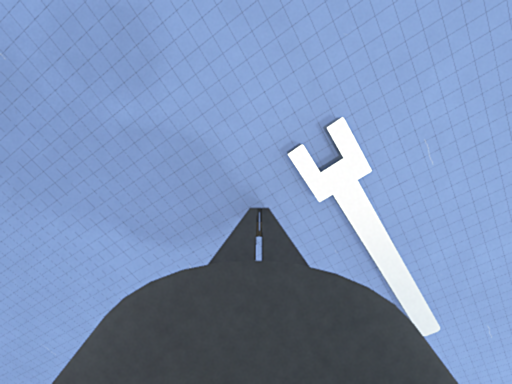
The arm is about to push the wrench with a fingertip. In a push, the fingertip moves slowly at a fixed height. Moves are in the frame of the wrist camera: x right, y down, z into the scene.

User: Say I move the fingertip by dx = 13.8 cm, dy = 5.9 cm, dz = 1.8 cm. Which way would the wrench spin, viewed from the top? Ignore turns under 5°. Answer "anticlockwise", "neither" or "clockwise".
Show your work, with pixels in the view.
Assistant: The push goes from (259, 214) to (430, 285).
In the view, it goes mostly right.
The center of mass is at (374, 240).
The push's line passes below the center of mass.
Pushing right, below the center of mass, turns it counterclockwise.
Answer: anticlockwise

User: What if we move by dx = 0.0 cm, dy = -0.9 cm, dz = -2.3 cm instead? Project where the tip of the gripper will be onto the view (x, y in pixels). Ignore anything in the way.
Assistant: (260, 203)
